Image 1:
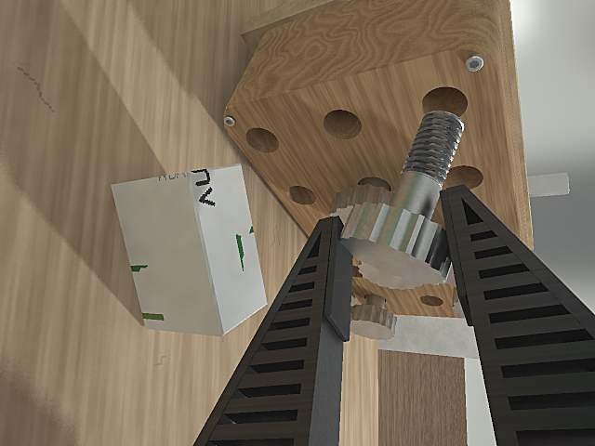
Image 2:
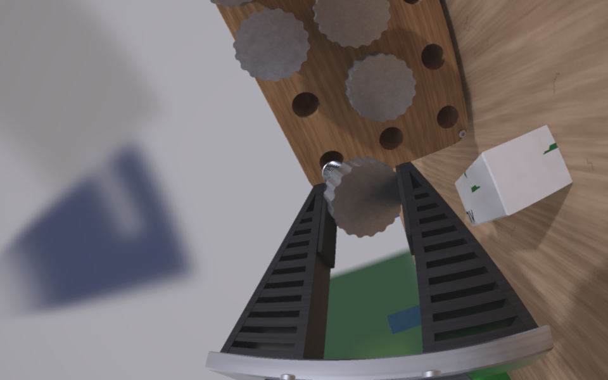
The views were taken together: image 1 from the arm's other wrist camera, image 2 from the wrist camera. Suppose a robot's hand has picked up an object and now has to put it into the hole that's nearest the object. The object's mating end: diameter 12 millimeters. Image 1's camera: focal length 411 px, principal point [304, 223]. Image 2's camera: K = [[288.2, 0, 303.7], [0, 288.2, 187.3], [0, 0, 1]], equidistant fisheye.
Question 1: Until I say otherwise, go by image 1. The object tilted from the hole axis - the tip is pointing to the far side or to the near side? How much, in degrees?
14° to the near side
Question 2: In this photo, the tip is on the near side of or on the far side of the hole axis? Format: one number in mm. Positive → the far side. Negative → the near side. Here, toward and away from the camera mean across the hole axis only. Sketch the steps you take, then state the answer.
Image 1: tip at [443, 122], hole at [443, 105]
Image 2: tip at [333, 172], hole at [332, 162]
Let g be the gap along the axis, d the offset away from image 1's camera, and s the offset to the right in image 1
s ≈ 0.4 mm
In image 1 it looks 4.7 mm out along the axis: 0.64 g + 0.77 d = 4.7
In image 2 it looks 5.0 mm out along the axis: 0.48 g - 0.87 d - 0.09 s = 5.0
Solving: g = 8.6 mm, d = -1.0 mm
Final answer: -1.0
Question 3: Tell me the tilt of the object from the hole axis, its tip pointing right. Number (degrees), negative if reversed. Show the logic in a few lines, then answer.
Tip at [443, 122]
30 mm back along its center line: [407, 216]
If it were straight, that would be at [435, 207]
The difference has a component of 27.2 px left
At about 4.09 px/mm, that's 27.2 / 4.09 = 6.7 mm
Its back end leans asin(6.7 / 30) = 13° that way, so its tip points right
Final answer: +13
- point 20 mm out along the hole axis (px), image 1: [438, 154]
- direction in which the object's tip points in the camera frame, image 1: [0.40, -0.89, 0.24]
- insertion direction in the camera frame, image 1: [0.25, -0.82, 0.52]
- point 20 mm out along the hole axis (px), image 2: [336, 182]
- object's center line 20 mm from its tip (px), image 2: [347, 183]
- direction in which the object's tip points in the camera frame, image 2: [-0.21, -0.29, 0.94]
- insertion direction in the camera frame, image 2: [-0.03, -0.55, 0.84]
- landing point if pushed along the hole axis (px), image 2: [331, 163]
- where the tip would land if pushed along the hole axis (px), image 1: [445, 102]
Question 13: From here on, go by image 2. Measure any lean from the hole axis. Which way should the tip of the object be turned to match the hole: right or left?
Right
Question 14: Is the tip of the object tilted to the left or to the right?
The tip is tilted to the left.
